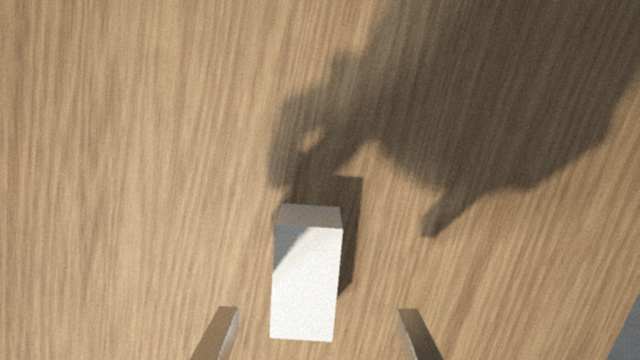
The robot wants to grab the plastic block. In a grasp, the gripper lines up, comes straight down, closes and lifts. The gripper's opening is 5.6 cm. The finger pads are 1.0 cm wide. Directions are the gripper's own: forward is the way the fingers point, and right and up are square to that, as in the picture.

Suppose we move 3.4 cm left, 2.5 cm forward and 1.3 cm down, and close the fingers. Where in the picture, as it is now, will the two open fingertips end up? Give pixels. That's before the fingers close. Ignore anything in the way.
(173, 308) and (303, 309)

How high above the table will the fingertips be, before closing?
1.4 cm

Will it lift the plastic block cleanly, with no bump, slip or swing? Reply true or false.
false

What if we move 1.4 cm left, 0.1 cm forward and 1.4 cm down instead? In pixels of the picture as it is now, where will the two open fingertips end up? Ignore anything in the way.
(202, 348) and (355, 350)

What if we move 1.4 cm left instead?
(199, 318) and (357, 319)

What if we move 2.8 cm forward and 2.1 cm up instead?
(251, 232) and (386, 234)
